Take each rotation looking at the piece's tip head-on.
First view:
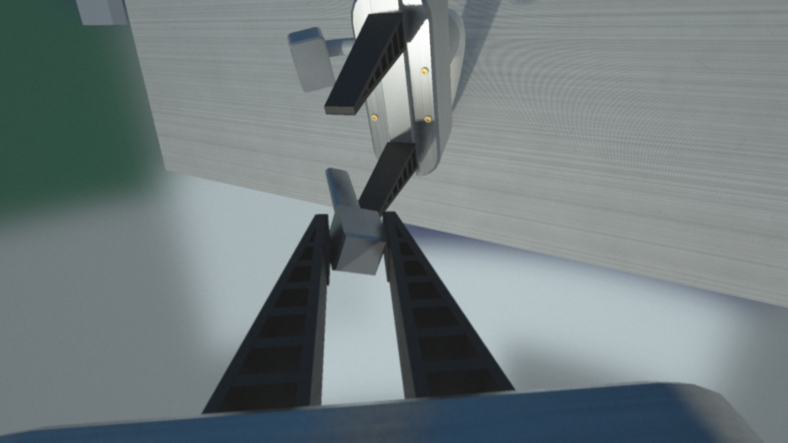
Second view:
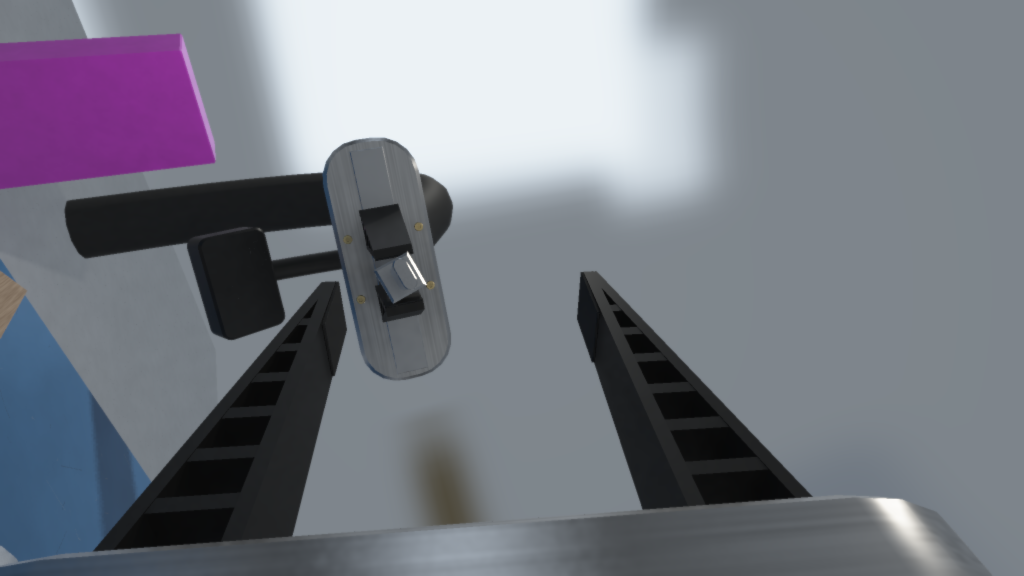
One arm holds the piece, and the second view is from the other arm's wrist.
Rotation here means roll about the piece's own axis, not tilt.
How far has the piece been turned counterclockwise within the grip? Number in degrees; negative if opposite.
17.8
